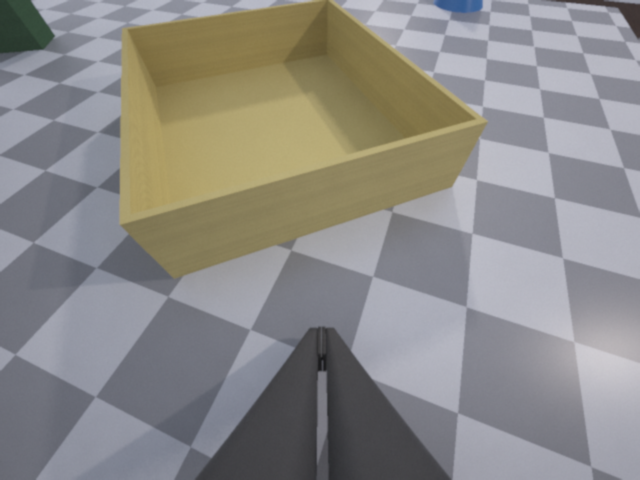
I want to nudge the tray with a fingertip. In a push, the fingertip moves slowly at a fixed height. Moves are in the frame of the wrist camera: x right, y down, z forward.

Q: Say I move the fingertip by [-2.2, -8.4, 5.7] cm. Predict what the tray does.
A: It slides along with almost no turn.

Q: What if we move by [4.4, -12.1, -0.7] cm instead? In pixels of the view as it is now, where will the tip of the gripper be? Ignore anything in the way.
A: [426, 50]

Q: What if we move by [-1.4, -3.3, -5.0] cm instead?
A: [269, 276]

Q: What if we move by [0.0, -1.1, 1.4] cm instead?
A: [321, 301]
